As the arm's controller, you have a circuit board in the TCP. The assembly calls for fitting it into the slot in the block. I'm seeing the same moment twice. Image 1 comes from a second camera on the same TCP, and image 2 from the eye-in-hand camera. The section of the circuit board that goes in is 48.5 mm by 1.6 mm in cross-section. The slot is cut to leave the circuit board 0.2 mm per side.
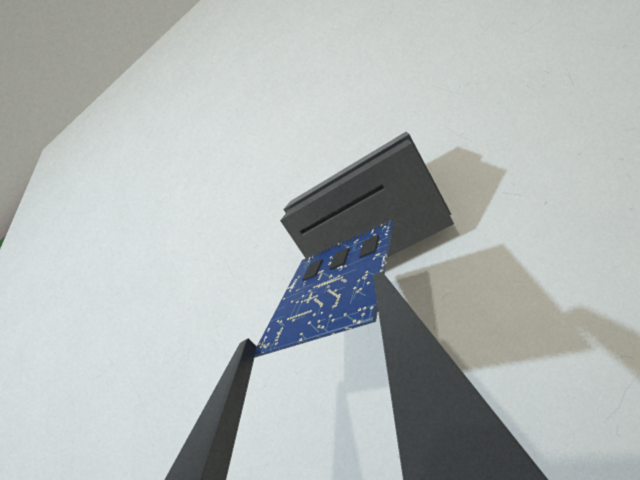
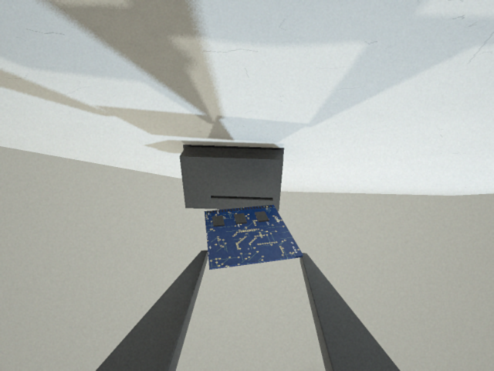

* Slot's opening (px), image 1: (340, 210)
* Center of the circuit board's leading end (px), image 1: (344, 242)
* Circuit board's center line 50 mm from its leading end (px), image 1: (313, 324)
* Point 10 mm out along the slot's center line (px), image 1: (339, 216)
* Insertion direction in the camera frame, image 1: [0.11, -0.36, 0.93]
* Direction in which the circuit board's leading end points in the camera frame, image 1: [0.24, -0.53, 0.81]
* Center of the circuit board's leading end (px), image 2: (239, 208)
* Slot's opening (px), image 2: (241, 198)
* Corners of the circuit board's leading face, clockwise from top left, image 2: (204, 210), (272, 204), (272, 206), (205, 212)
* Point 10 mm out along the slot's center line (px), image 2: (240, 205)
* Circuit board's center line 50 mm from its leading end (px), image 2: (254, 253)
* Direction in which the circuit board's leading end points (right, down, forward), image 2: [-0.21, -0.40, 0.89]
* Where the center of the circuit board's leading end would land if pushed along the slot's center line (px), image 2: (241, 189)
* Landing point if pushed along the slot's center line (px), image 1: (348, 223)

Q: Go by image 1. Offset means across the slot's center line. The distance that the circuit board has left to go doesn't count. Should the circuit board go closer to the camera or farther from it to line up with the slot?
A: Closer

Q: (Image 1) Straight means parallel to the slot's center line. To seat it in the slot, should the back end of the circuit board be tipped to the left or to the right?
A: right

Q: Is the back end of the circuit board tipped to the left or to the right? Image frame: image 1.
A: left

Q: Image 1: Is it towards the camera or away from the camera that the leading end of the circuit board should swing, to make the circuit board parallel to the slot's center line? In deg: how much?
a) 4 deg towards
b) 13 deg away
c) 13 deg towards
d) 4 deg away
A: b

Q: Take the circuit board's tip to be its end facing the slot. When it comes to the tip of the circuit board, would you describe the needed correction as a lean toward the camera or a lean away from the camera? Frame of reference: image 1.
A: Away

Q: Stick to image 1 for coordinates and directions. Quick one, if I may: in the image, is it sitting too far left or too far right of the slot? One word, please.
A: right

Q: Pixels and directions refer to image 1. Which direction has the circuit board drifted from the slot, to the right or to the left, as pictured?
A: It has drifted to the right.
